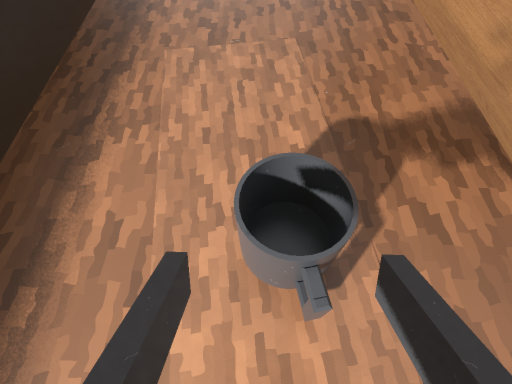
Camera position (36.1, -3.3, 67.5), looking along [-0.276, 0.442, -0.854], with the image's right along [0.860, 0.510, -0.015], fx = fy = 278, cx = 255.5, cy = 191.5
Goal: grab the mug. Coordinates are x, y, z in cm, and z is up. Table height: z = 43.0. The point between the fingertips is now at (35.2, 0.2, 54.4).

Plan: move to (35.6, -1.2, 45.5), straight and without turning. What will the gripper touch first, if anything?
Nothing
